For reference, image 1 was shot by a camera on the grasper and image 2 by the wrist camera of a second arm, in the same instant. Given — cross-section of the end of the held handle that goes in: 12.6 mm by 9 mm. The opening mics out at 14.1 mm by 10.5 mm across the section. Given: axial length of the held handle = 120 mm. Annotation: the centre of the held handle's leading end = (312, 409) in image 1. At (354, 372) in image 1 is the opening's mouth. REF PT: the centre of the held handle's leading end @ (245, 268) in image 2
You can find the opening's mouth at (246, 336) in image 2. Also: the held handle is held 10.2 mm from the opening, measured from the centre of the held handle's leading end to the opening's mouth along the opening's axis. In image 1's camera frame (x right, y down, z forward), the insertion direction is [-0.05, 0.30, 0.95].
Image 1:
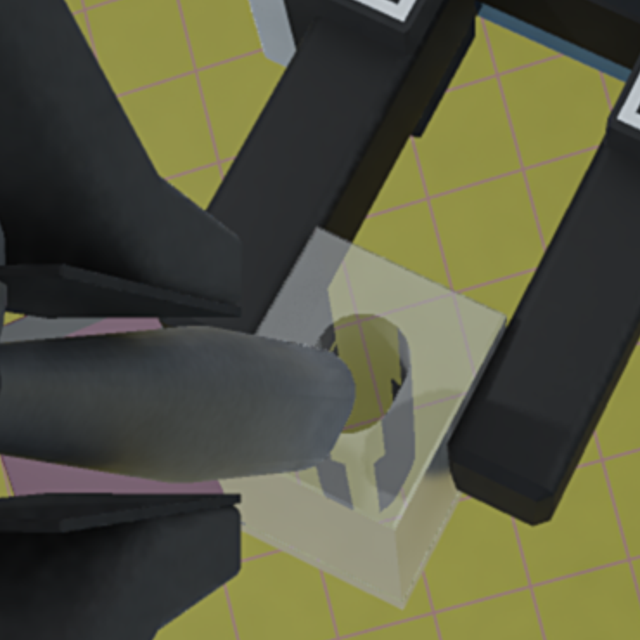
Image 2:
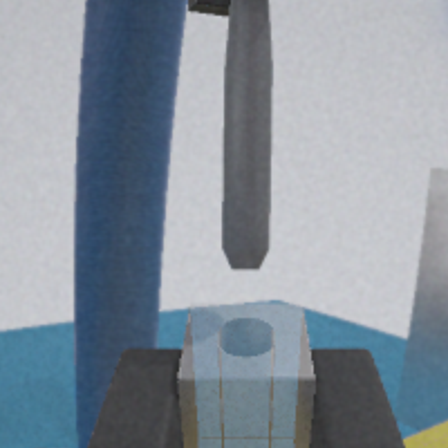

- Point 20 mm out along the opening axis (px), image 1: (344, 303)
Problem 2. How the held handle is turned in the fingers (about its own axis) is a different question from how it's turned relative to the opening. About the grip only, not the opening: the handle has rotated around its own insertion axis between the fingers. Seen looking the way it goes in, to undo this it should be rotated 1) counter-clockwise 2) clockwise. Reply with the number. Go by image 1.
1
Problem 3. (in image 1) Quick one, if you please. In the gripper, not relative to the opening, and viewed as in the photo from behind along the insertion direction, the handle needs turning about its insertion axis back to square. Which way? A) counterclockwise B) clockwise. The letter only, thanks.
A
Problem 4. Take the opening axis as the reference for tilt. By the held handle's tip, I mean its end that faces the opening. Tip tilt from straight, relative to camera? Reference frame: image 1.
16° away from the camera.
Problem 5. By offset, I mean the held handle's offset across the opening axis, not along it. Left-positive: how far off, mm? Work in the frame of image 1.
5 mm
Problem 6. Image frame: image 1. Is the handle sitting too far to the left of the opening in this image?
Yes
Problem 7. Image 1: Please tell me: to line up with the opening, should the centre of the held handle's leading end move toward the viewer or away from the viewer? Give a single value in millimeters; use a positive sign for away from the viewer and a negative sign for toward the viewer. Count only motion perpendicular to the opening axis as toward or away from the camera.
7
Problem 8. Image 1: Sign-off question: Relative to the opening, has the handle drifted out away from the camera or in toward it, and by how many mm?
In toward the camera, 7 mm
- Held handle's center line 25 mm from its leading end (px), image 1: (241, 406)
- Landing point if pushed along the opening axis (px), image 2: (245, 314)
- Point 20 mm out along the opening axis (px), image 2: (246, 237)
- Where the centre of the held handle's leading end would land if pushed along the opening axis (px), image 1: (319, 439)
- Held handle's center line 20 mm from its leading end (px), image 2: (247, 164)
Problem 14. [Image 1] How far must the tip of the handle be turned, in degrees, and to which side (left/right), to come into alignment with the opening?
13 degrees, left
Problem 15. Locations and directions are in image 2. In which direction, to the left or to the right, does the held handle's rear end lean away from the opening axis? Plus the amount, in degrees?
1 degree right
